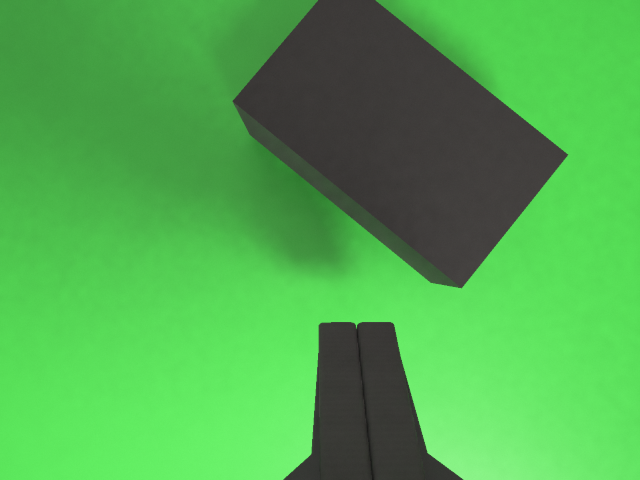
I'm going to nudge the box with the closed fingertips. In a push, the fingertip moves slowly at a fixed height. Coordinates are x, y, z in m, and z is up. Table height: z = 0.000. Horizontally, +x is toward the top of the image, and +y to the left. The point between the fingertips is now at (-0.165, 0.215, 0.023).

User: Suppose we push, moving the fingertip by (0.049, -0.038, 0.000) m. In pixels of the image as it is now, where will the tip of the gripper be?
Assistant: (499, 149)

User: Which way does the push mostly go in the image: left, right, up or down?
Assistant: up

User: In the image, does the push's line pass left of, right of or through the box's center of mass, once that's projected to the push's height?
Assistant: Right of it

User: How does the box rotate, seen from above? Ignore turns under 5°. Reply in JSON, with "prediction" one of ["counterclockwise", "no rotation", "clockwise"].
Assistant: {"prediction": "counterclockwise"}

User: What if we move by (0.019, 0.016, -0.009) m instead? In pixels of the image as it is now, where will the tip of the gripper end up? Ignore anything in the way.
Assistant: (296, 264)
